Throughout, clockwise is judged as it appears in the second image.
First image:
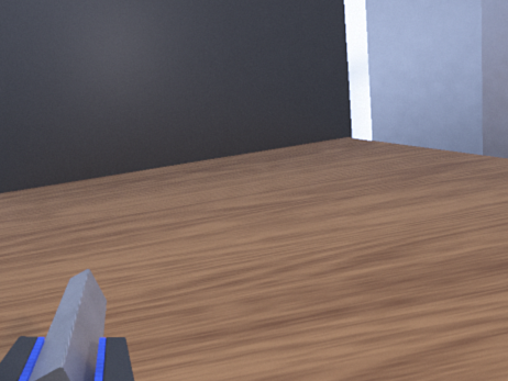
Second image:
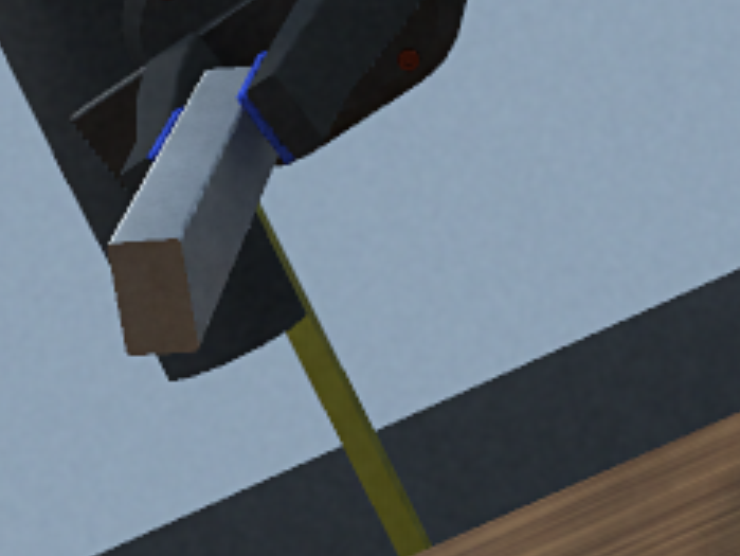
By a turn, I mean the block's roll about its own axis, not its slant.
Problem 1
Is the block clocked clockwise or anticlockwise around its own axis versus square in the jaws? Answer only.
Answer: clockwise
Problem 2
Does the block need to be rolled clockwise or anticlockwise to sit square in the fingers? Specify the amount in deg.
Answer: anticlockwise, 29.0°
